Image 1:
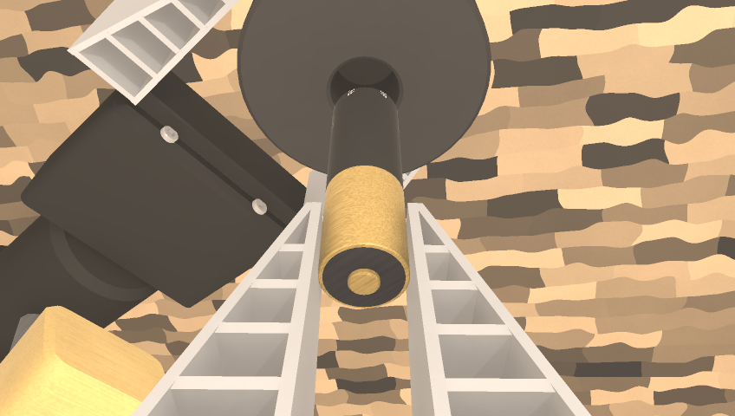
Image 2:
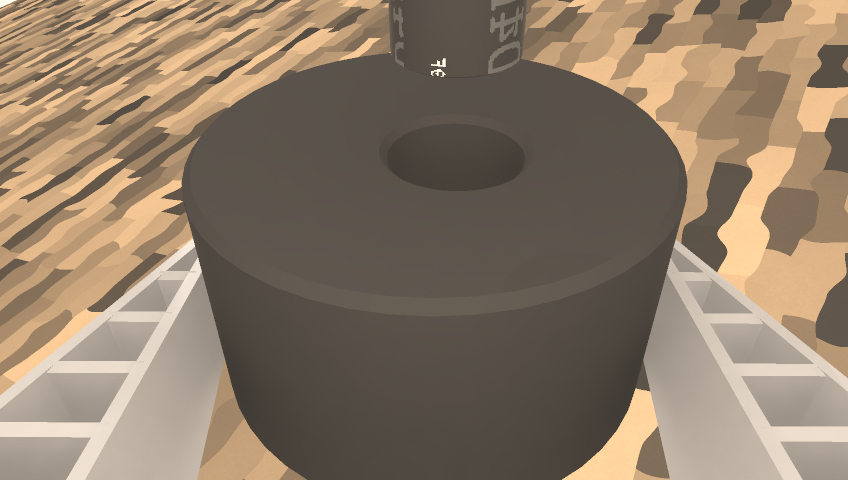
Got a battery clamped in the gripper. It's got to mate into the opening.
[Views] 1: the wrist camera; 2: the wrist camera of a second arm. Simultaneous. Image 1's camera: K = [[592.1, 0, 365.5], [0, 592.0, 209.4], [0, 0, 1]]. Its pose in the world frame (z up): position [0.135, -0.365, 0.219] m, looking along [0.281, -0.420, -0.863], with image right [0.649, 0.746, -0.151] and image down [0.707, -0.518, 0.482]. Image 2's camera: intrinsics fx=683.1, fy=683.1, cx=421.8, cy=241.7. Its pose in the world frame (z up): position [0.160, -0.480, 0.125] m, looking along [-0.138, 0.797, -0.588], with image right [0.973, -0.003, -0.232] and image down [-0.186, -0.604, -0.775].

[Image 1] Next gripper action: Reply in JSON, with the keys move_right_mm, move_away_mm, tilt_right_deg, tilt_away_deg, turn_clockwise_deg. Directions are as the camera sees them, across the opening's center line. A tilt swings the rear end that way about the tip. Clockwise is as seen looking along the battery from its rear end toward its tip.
{"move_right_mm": -0.2, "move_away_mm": 0.4, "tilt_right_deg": 0, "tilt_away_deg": 0, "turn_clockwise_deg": 0}
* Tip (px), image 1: [365, 115]
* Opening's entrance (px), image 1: [364, 92]
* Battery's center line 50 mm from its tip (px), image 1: [364, 278]
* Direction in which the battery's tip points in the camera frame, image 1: [0.00, -0.63, 0.78]
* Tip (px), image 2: [456, 53]
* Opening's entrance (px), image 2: [455, 149]
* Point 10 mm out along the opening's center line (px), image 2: [457, 68]
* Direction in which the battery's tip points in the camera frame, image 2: [0.01, 0.80, 0.60]
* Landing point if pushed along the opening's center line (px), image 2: [454, 147]
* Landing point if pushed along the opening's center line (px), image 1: [365, 91]
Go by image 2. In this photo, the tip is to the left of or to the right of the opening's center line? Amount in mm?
0 mm
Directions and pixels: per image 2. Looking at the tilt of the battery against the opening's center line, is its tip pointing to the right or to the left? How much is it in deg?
0°
